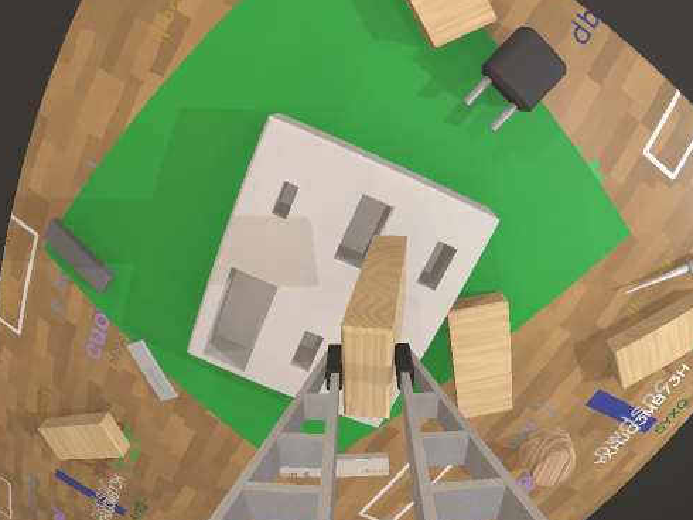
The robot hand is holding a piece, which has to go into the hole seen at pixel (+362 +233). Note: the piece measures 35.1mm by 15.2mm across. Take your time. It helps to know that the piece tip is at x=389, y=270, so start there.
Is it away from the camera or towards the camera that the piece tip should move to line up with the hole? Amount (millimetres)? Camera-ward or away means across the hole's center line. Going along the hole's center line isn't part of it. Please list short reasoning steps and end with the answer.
Tip at x=389, y=270, hole at x=362, y=233
Gap along the axis ≈ 19.0 mm
Pushed straight in, it lands at x=388, y=255
Its miss has a component of 22.1 px away from the camera
Scale that way ≈ 1.91 px/mm
Offset = 22.1 / 1.91 = 11.6 mm
So: 11.6 mm towards
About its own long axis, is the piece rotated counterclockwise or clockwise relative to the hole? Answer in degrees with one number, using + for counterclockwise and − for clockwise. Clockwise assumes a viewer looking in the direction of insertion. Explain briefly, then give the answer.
Across its tip, its midline runs from x=376, y=269 to x=403, y=270
Matched to the hole, that would run from x=377, y=264 to x=402, y=276
So it's rolled about 24° counterclockwise
So: 24
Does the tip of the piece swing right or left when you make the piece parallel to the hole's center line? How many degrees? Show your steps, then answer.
Tip at x=389, y=270
50 mm back along its center line: x=377, y=326
If it were straight, that would be at x=394, y=322
The difference has a component of 16.5 px left
At about 2.76 px/mm, that's 16.5 / 2.76 = 6.0 mm
Its rear end leans asin(6.0 / 50) = 7° that way, so its tip points right
So: 7° left
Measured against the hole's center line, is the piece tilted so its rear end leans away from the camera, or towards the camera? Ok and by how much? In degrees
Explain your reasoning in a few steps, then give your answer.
Tip at x=389, y=270
50 mm back along its center line: x=377, y=326
If it were straight, that would be at x=394, y=322
The difference has a component of 4.2 px away from the camera
At about 2.4 px/mm, that's 4.2 / 2.4 = 1.8 mm
Its rear end leans asin(1.8 / 50) = 2° that way, so its tip points towards the camera
So: 2° away
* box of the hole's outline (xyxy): [333, 195, 392, 270]
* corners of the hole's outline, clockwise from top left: x=362, y=195, x=392, y=208, x=362, y=270, x=333, y=258
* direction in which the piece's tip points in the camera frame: [0.13, -0.34, 0.93]
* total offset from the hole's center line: 17.4 mm
